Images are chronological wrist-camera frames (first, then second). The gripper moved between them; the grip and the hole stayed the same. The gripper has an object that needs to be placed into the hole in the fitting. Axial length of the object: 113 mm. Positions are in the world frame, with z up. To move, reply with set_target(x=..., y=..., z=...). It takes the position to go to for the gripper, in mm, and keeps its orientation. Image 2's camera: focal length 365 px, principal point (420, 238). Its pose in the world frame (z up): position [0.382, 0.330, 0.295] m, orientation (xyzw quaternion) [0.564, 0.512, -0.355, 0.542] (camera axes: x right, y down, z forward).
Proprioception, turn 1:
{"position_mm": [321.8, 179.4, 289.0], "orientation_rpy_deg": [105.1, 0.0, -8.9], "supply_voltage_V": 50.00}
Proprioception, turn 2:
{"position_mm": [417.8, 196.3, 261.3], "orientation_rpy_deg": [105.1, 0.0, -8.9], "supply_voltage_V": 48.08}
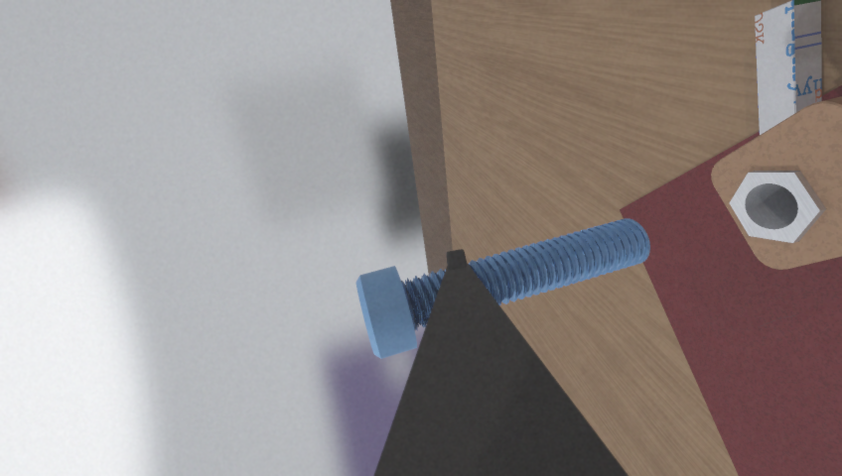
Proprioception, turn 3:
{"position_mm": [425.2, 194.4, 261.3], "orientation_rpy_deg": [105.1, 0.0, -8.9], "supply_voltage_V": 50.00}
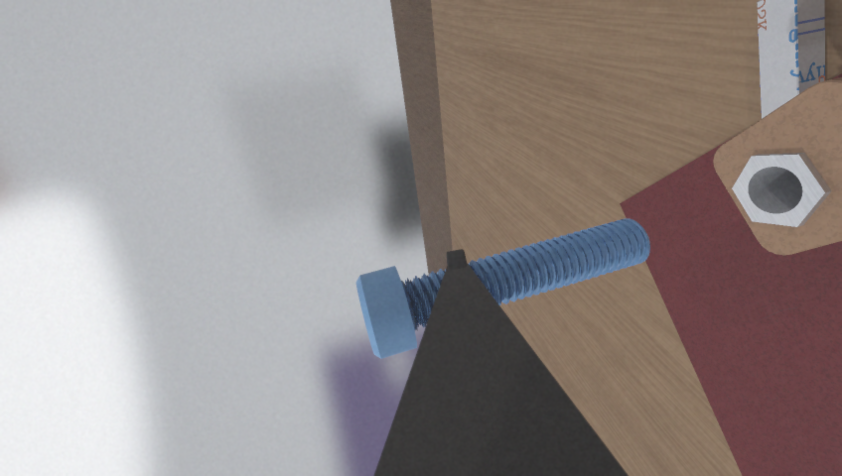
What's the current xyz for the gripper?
[425.2, 194.4, 261.3]

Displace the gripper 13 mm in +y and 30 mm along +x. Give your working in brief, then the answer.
Now at [425.2, 194.4, 261.3]
Move by [30.0, 13.0, 0.0]
x: 425.2 + 30.0 = 455.2
y: 194.4 + 13.0 = 207.4
z: 261.3 + 0.0 = 261.3
So: set_target(x=455.2, y=207.4, z=261.3)

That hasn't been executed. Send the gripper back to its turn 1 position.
set_target(x=321.8, y=179.4, z=289.0)
